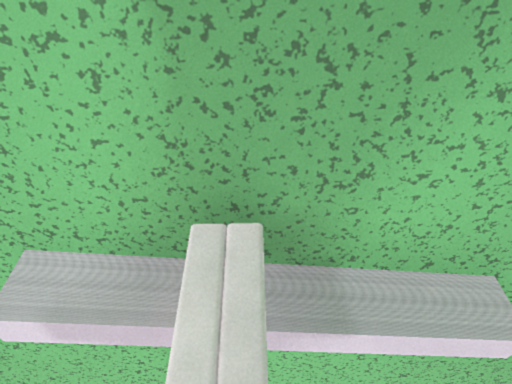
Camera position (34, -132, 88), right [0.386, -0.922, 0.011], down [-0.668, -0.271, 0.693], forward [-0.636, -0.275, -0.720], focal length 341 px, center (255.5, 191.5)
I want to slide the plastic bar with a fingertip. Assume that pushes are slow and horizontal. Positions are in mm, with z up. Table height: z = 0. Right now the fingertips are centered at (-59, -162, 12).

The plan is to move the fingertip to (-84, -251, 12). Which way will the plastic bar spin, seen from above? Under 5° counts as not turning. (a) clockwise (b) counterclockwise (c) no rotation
a

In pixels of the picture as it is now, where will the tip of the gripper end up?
(387, 314)

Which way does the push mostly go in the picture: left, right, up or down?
right

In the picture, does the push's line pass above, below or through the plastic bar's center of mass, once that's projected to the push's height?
Above it

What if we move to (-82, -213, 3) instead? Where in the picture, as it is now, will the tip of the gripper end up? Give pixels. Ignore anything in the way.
(317, 279)

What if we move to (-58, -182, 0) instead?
(279, 226)

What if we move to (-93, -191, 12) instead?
(265, 300)

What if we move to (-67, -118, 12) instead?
(98, 225)
